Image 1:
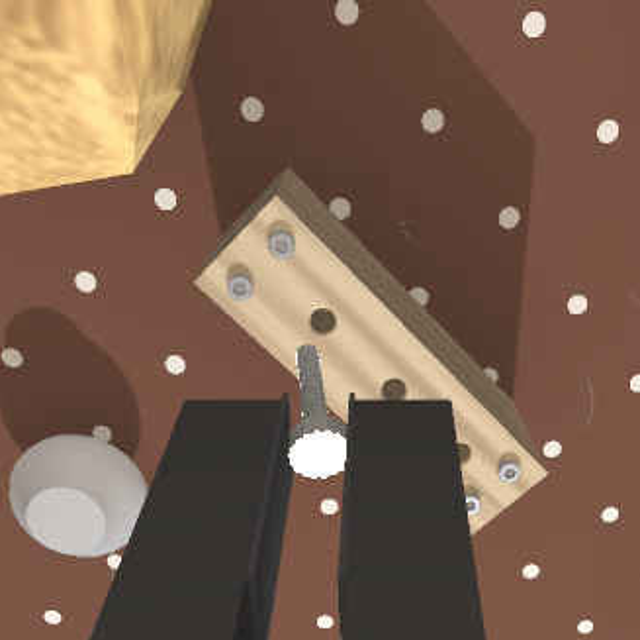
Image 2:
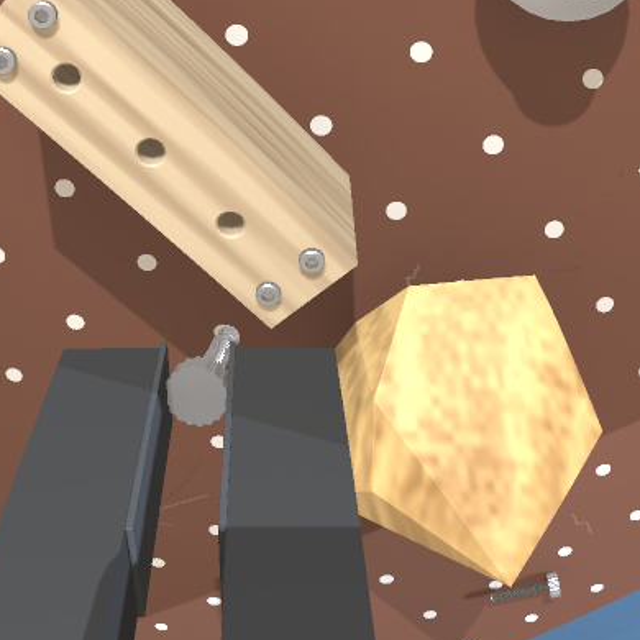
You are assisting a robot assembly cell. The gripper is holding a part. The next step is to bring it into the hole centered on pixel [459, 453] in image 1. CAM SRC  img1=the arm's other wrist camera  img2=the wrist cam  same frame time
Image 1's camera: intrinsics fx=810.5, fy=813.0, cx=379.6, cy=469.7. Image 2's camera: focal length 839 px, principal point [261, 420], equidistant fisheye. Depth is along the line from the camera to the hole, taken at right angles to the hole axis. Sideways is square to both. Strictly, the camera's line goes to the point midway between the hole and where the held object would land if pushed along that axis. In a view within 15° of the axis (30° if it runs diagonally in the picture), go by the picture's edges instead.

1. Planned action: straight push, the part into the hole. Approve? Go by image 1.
Not yet. Tilt the part's rear end 3° to the left and 17° nearer to the camera, pivoting on its tip. Shift the part 20.0 mm to the right and 30.5 mm further from the camera. Then guide it straight in.
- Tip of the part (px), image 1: [306, 352]
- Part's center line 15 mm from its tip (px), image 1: [317, 428]
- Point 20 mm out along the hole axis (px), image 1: [477, 512]
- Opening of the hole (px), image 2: [65, 78]
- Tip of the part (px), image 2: [228, 336]
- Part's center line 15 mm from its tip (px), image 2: [205, 380]
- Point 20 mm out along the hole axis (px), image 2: [25, 131]
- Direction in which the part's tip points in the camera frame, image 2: [0.14, -0.42, 0.89]
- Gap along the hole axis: 24.1 mm
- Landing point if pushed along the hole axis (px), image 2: [241, 243]
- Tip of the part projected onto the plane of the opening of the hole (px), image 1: [311, 301]
